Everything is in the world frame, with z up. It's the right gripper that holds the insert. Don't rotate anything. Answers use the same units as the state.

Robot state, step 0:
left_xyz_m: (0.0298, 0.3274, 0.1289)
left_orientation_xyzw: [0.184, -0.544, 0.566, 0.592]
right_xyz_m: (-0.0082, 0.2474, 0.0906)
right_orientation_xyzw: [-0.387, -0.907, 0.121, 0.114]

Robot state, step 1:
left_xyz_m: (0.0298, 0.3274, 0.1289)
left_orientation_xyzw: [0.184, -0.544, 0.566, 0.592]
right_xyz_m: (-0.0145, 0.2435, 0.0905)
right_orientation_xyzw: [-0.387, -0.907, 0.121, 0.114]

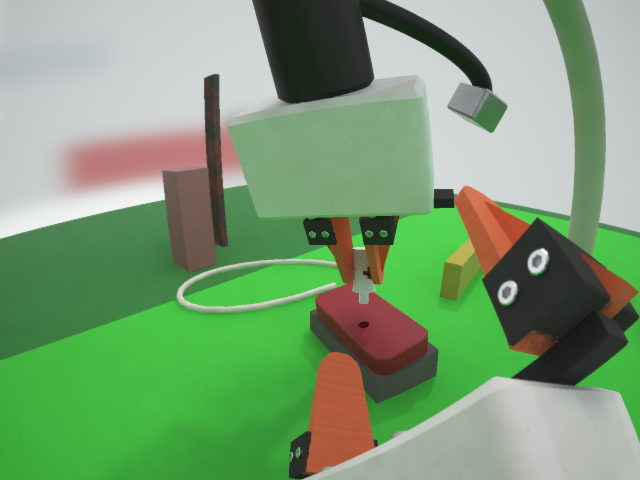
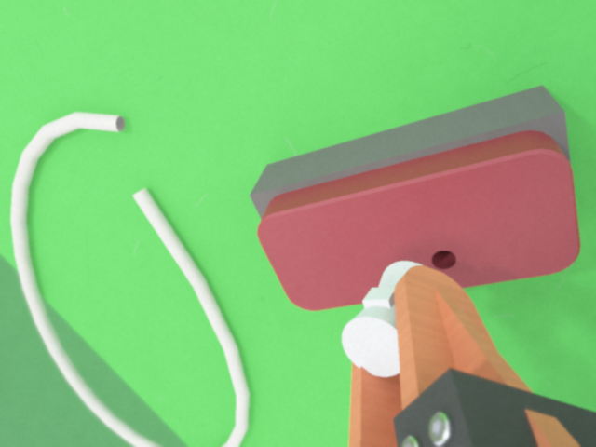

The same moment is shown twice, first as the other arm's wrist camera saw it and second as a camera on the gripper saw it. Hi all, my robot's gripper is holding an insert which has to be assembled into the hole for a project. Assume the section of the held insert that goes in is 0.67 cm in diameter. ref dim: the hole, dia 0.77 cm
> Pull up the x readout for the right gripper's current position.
-0.0145 m

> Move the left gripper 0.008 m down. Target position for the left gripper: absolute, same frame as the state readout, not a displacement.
(0.0298, 0.3274, 0.1209)
